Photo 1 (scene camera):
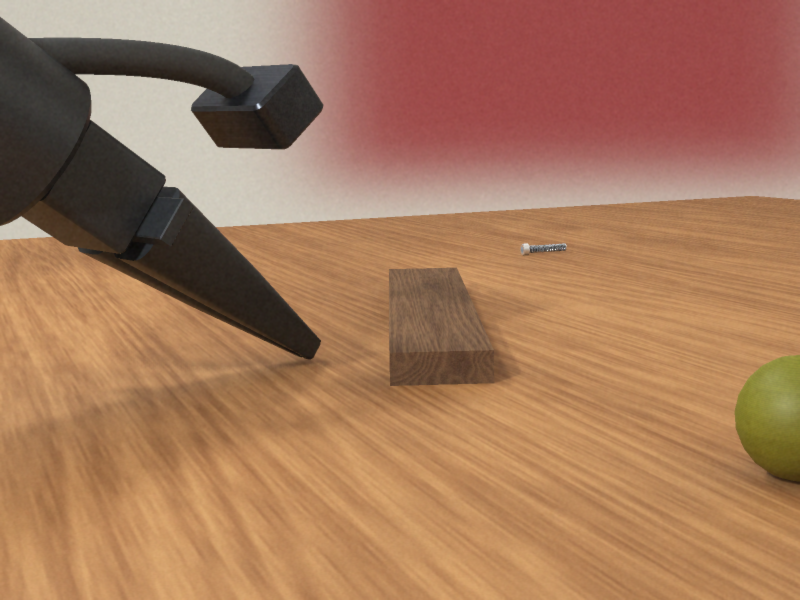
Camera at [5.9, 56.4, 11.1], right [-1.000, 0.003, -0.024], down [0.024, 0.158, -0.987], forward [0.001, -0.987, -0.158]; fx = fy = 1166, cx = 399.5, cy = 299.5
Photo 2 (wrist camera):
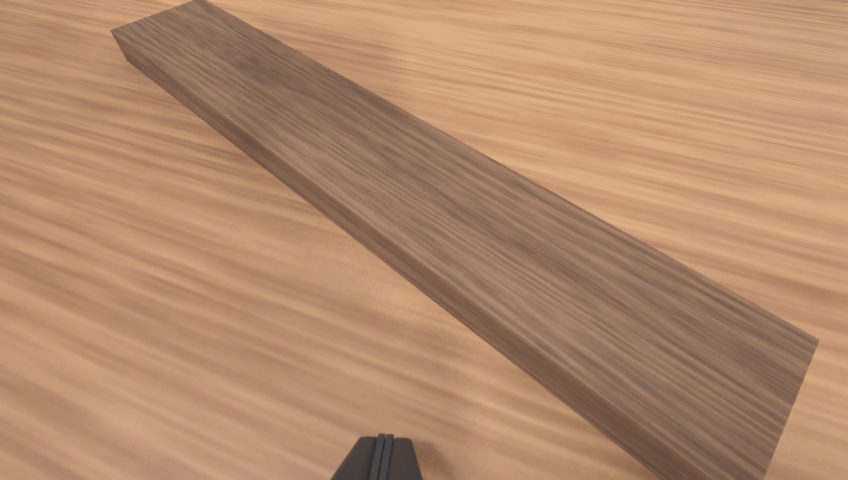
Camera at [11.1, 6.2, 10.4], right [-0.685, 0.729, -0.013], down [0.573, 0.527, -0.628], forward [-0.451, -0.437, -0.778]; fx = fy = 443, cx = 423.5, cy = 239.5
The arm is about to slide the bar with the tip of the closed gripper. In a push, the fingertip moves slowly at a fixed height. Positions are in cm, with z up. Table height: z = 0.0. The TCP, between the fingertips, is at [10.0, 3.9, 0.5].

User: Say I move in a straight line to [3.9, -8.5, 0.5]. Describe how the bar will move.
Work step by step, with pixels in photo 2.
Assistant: The push goes from [386, 452] to [280, 96].
In photo 2, it goes mostly up.
The center of mass is at [351, 151]. Projected to the push's height, it's at [352, 156].
The push's line passes left of the center of mass.
Pushing up, left of the center of mass, turns it clockwise.
Answer: It slides, and turns clockwise by about 10° (seen from above).

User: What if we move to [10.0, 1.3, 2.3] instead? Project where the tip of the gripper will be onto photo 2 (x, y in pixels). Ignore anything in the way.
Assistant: [289, 334]

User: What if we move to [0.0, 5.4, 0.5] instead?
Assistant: [665, 221]
